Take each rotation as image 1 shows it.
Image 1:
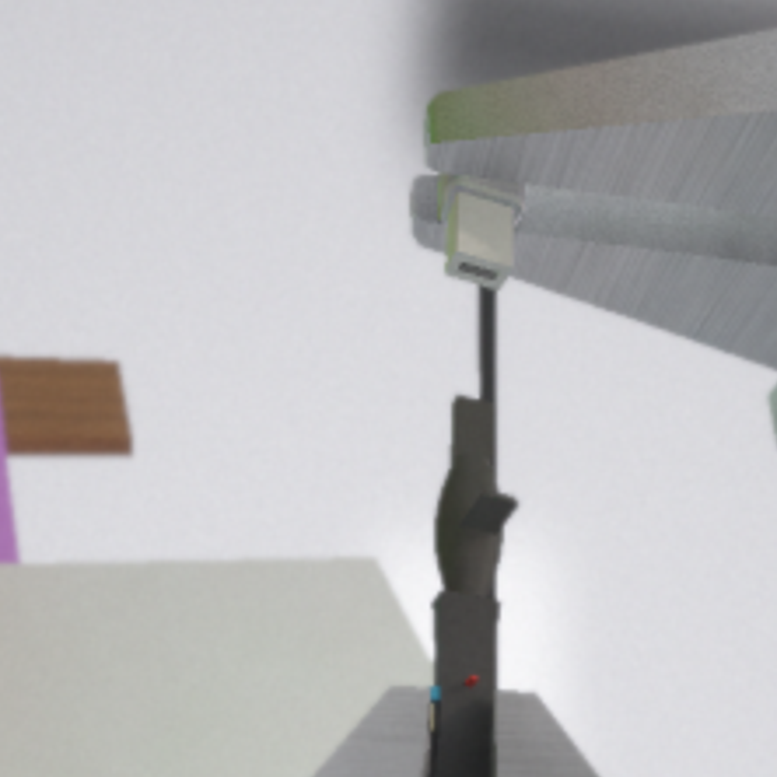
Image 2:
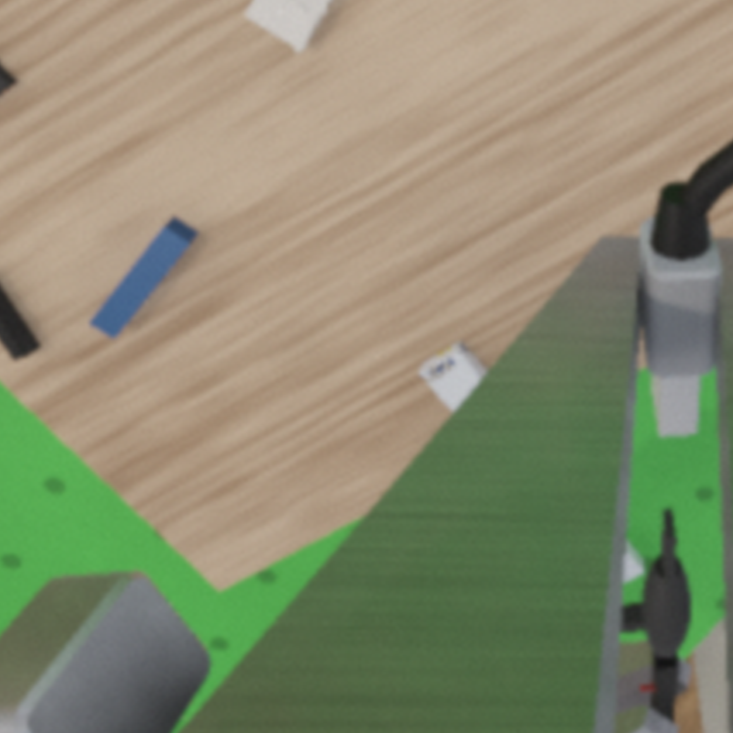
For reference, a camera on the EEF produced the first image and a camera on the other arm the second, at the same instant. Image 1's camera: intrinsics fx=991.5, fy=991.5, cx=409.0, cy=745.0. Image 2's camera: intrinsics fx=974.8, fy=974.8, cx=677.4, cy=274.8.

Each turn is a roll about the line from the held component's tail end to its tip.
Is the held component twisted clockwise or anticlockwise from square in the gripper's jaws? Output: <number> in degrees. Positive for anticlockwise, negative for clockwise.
-19
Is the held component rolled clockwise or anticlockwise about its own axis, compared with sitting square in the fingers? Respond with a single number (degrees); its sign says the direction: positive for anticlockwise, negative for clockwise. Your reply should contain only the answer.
-19
